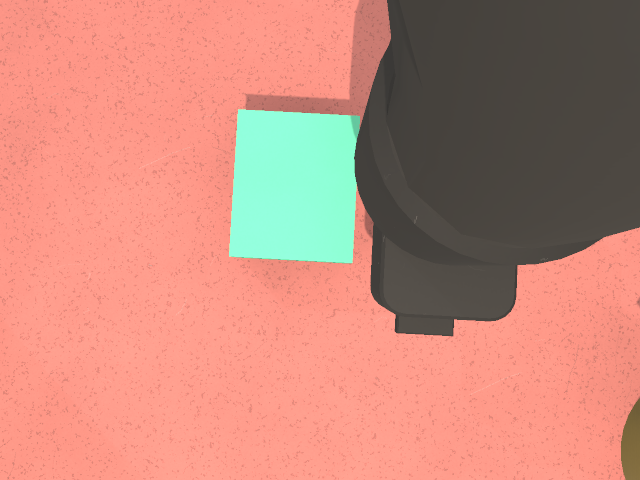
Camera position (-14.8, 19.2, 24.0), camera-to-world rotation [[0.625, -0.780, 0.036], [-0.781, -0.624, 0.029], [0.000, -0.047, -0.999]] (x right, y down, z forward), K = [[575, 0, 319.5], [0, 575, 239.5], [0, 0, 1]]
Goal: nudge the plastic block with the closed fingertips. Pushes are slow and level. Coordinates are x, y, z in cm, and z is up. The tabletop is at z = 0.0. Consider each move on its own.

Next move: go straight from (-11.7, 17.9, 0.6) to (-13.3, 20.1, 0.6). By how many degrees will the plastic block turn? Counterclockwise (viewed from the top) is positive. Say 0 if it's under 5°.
-12

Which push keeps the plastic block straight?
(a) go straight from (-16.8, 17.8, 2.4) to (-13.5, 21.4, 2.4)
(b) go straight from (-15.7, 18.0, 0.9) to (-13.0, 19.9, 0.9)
(a)

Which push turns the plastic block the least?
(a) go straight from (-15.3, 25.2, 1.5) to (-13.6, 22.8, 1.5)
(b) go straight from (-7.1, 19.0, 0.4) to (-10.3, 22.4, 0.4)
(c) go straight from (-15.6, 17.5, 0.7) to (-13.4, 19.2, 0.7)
(a)

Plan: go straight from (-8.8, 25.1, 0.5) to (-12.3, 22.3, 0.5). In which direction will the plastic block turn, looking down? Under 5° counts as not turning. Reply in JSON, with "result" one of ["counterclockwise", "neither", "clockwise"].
{"result": "neither"}

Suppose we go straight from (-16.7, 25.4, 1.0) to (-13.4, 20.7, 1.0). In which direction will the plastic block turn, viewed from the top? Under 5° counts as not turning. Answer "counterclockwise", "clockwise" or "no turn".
counterclockwise

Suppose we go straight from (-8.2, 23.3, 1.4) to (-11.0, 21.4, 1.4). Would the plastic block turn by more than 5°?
Yes
